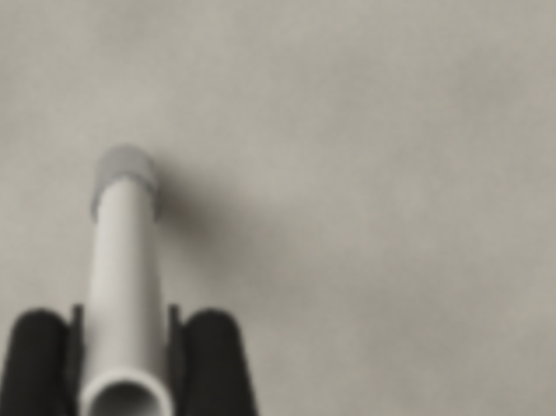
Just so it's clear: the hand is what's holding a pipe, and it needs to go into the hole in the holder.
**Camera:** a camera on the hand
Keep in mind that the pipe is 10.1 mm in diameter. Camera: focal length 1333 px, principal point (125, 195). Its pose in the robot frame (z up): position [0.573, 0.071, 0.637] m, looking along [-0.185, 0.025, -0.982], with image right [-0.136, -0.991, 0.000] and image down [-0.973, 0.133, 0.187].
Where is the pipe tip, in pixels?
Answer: (125, 206)
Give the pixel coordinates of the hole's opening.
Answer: (125, 207)
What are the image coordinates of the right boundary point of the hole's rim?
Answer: (153, 207)
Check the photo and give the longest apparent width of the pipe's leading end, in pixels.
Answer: 54
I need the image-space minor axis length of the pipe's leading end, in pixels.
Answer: 52
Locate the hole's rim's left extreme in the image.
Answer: (97, 207)
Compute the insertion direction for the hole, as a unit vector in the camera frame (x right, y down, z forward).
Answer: [0.00, -0.19, 0.98]
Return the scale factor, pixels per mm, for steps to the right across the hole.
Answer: 5.3
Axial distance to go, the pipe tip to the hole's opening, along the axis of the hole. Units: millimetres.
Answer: Hard to tell when looking along the axis: about 0 to 21 mm. A side view would settle it.
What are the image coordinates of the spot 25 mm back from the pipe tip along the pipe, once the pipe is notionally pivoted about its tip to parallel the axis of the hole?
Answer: (125, 235)
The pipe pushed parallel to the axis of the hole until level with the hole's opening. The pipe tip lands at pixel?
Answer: (125, 206)
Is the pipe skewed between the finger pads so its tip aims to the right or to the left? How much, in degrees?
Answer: 0 degrees
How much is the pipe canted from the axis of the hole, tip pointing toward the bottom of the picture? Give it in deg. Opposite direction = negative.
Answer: 0
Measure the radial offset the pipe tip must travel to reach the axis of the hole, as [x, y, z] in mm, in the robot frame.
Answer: [-0.1, 0.1, 0.0]
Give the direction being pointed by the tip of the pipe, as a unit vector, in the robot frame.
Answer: [0.00, 0.00, -1.00]
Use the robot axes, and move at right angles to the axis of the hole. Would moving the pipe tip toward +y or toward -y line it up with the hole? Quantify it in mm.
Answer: 0.1 mm +y
